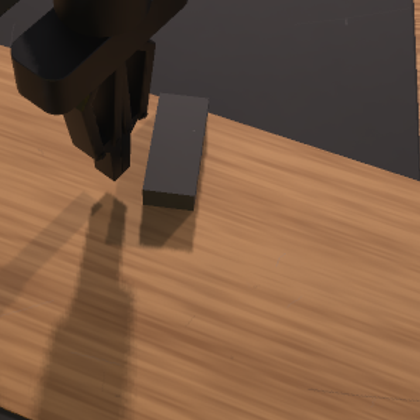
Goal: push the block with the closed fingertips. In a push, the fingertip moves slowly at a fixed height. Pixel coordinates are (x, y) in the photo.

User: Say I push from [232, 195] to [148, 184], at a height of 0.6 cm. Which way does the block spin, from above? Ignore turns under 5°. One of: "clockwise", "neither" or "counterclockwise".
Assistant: clockwise
